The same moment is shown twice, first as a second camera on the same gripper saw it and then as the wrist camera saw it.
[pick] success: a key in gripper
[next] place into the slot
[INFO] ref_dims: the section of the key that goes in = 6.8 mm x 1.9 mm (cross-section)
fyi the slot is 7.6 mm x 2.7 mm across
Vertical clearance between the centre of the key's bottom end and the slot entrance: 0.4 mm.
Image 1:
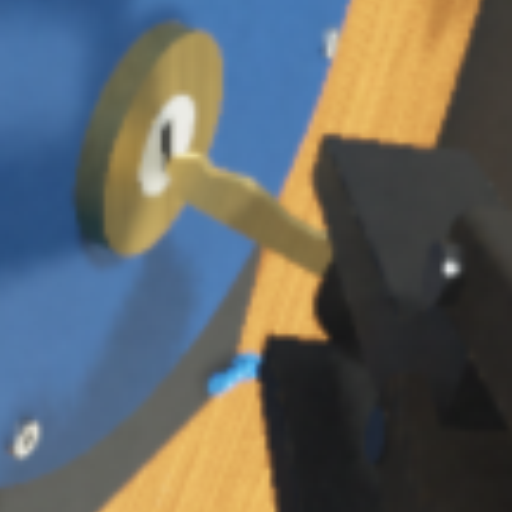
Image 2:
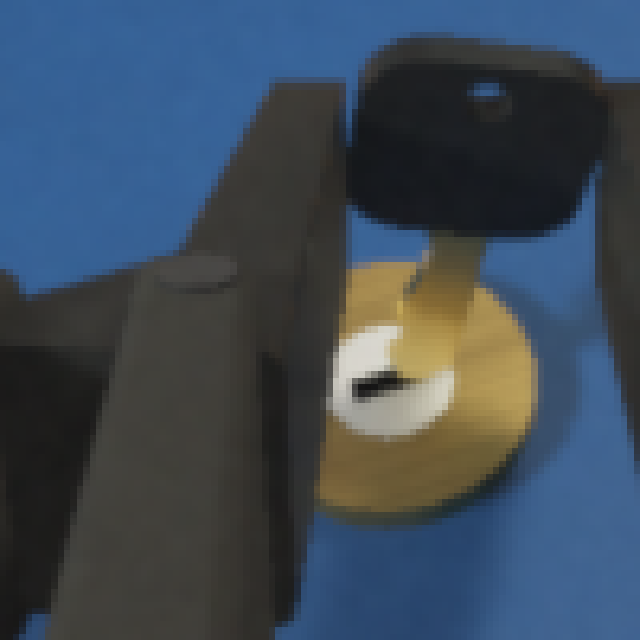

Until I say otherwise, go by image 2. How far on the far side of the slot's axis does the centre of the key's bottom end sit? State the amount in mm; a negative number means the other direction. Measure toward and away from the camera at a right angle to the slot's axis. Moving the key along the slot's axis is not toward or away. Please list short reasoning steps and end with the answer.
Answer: Image 2: tip at [413, 371], slot at [388, 380]
Image 1: tip at [170, 162], slot at [167, 145]
Let g be the gap along the axis, d the offset away from image 2's camera, and s the offset to the right in image 2
s ≈ 2.5 mm
In image 2 it looks 0.6 mm out along the axis: 0.51 g + 0.86 d - 0.01 s = 0.6
In image 1 it looks 1.1 mm out along the axis: 0.93 g + 0.31 d + 0.22 s = 1.1
Solving: g = 0.4 mm, d = 0.5 mm
=> +0.5
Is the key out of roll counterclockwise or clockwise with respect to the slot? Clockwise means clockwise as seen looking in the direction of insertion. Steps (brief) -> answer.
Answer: Across its tip, its midline runs from [403, 370] to [423, 372]
Matched to the slot, that would run from [403, 373] to [423, 369]
So it's rolled about 19° clockwise
=> Clockwise
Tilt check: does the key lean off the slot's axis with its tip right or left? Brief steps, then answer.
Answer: Tip at [413, 371]
30 mm back along its center line: [466, 169]
If it were straight, that would be at [393, 185]
The difference has a component of 75.3 px right
At about 11.89 px/mm, that's 75.3 / 11.89 = 6.3 mm
Its back end leans asin(6.3 / 30) = 12° that way, so its tip points left
=> Left
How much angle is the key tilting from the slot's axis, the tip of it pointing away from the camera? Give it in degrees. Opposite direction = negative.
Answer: -3
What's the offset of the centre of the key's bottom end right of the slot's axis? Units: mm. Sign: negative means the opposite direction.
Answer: +2.5
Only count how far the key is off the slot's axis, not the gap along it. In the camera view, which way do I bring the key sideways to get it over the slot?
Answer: To the left
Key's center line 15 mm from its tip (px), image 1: [276, 221]
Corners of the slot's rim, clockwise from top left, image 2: [348, 380], [421, 359], [429, 380], [356, 403]
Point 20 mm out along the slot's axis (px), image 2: [373, 266]
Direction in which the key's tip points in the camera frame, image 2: [-0.17, 0.74, 0.65]
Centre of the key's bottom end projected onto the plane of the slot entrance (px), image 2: [413, 373]
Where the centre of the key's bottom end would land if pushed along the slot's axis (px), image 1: [167, 160]
